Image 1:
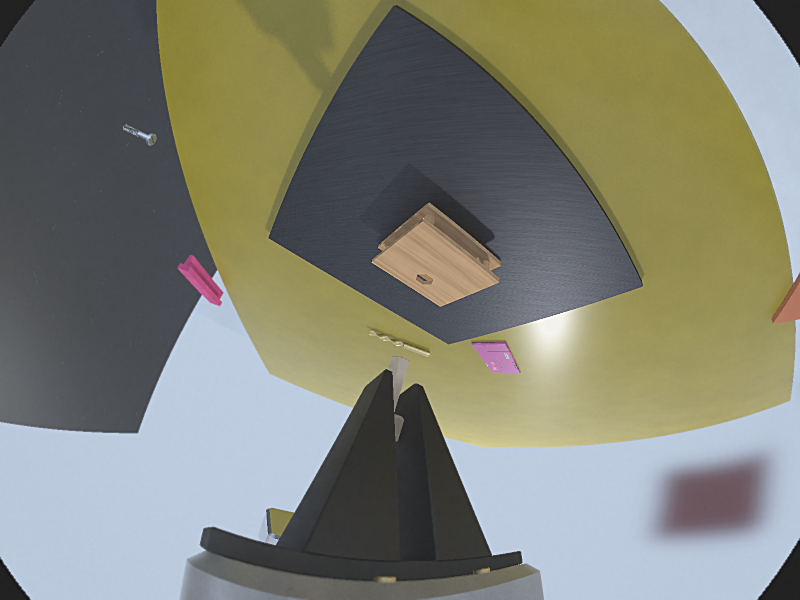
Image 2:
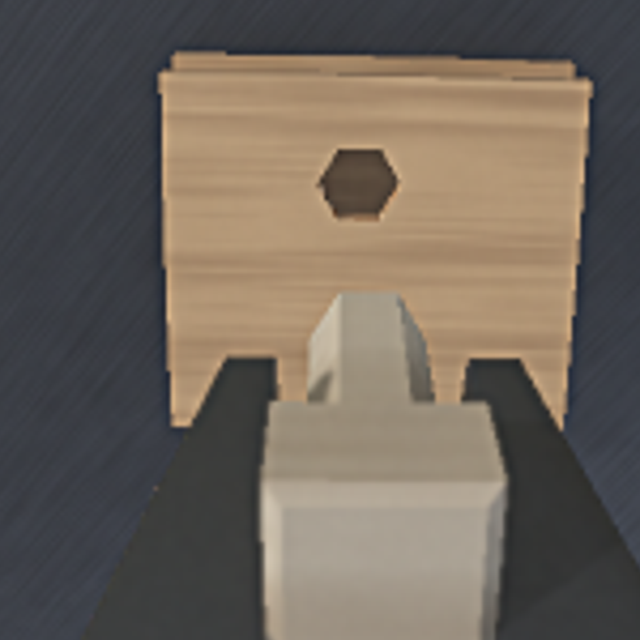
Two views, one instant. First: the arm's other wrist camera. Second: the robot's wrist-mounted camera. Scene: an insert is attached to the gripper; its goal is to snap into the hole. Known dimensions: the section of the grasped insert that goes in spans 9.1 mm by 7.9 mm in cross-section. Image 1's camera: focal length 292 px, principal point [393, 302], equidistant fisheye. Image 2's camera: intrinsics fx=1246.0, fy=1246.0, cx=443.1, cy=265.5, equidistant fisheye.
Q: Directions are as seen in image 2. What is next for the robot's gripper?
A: It's lined up and straight, so guide it straight in.
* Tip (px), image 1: [400, 359]
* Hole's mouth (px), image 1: [424, 279]
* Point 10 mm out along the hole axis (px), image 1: [419, 295]
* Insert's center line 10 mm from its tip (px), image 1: [394, 380]
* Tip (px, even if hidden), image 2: [367, 336]
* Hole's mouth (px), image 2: [359, 185]
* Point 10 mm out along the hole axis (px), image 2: [360, 211]
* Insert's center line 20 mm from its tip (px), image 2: [374, 456]
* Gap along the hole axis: 43.9 mm
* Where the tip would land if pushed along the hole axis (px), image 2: [359, 184]
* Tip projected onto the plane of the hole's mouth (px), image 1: [424, 279]
